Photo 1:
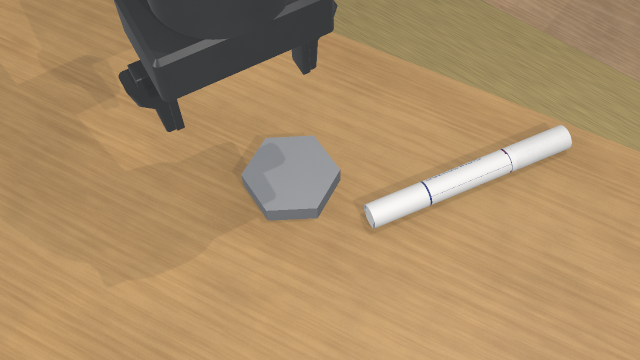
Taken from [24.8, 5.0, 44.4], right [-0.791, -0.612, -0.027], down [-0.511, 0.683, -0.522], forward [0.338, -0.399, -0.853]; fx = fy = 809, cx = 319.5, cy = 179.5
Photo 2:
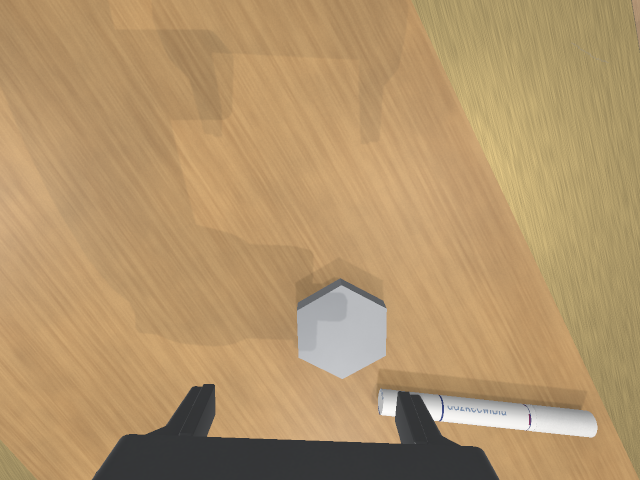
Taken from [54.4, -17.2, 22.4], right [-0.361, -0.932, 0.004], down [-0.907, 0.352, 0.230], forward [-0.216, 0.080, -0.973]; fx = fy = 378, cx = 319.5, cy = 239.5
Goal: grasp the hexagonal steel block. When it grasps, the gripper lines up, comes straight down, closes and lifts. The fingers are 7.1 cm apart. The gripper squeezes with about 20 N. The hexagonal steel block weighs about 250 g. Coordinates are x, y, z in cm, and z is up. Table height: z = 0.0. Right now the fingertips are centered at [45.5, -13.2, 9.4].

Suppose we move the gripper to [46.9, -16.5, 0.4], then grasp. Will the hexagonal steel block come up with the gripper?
No.

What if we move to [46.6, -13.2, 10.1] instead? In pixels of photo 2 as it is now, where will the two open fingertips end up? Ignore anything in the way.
[199, 387] and [390, 394]

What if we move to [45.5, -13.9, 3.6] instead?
[254, 326] and [385, 331]

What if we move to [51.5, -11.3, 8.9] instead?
[105, 276] and [294, 284]

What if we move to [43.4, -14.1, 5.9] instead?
[268, 383] and [411, 388]
